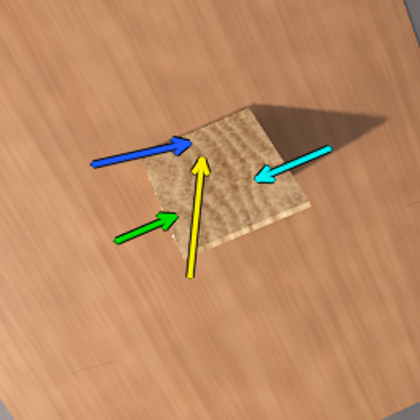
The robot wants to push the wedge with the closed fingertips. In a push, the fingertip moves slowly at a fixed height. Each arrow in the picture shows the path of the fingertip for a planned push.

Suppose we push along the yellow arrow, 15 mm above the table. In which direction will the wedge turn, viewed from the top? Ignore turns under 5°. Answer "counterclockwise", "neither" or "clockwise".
clockwise
